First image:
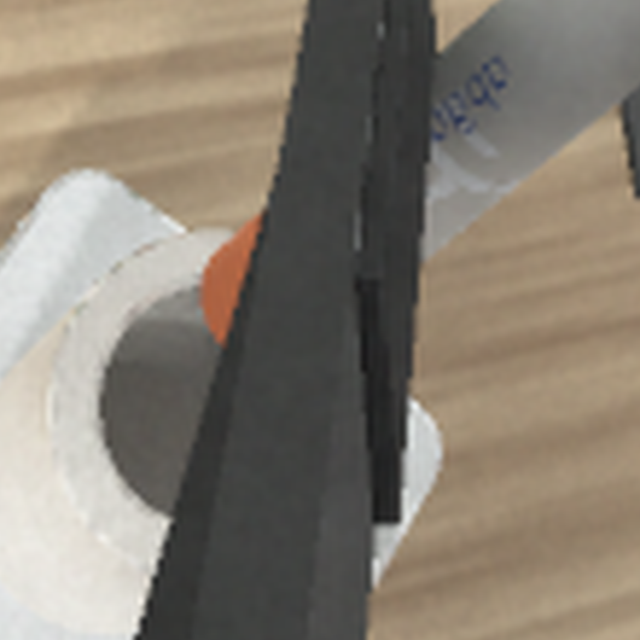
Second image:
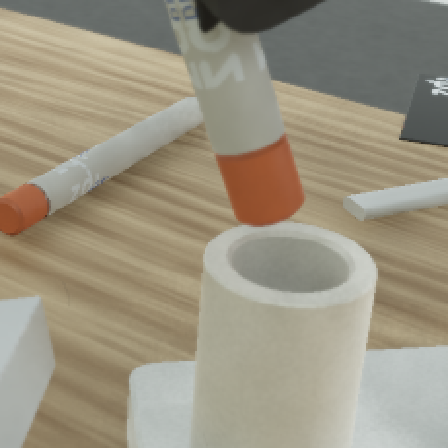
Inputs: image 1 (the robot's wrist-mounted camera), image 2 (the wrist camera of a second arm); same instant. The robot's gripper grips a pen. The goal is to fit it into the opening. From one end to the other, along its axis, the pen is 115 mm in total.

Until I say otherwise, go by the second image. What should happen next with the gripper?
Swing the pen's rear end 21 degrees to the right, pivoting on its leading end. Shift the pen 3.5 mm to the right and 3.4 mm away from the viewer. Then guide it straight in.
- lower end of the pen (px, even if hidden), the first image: (253, 310)
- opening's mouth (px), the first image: (215, 400)
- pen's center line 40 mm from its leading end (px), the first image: (560, 48)
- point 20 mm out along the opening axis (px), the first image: (287, 348)
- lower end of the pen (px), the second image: (271, 212)
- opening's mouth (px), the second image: (290, 259)
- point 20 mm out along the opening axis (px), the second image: (305, 134)
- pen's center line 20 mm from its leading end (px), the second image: (231, 82)
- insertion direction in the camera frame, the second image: [-0.09, 0.93, 0.36]
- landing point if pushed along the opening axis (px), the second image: (265, 267)
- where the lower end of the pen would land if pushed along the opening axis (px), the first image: (223, 334)

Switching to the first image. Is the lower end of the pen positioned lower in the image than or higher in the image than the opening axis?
higher

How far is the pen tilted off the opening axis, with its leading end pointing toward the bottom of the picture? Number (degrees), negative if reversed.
15

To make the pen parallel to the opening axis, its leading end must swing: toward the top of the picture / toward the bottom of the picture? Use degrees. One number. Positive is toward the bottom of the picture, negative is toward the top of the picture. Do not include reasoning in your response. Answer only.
-15
